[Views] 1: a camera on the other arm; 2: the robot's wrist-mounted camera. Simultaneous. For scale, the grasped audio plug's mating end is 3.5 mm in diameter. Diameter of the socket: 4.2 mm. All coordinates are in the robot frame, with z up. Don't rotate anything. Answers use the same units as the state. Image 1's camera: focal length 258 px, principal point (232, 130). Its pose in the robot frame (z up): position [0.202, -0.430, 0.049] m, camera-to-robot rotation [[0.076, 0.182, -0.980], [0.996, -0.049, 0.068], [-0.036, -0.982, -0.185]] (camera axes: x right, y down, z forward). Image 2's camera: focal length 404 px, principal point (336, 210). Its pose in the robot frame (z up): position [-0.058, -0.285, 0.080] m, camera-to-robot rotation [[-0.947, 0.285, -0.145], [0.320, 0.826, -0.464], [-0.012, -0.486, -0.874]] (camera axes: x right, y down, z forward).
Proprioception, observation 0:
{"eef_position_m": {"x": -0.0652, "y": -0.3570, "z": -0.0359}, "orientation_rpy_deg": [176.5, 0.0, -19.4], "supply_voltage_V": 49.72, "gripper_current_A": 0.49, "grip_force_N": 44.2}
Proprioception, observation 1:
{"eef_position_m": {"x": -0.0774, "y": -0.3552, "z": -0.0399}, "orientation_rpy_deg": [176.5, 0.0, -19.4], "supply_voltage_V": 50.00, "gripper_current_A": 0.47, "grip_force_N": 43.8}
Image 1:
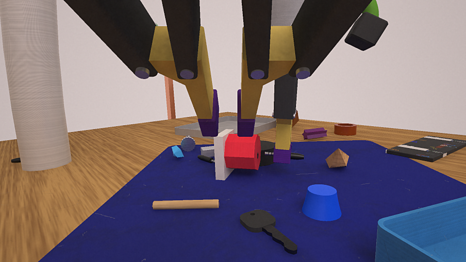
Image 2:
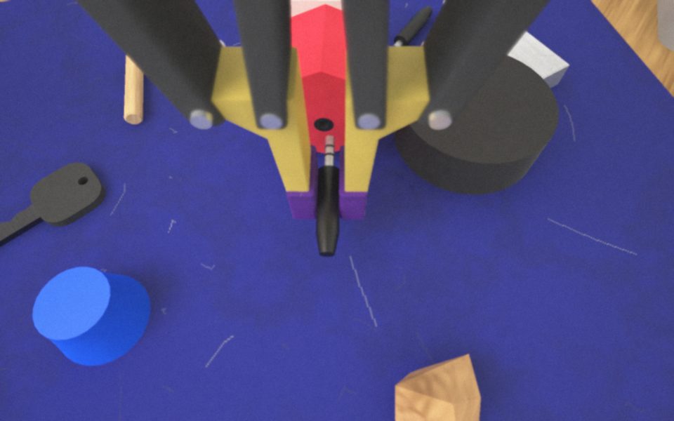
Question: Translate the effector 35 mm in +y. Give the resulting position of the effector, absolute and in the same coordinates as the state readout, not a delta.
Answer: {"x": -0.0774, "y": -0.3202, "z": -0.0399}
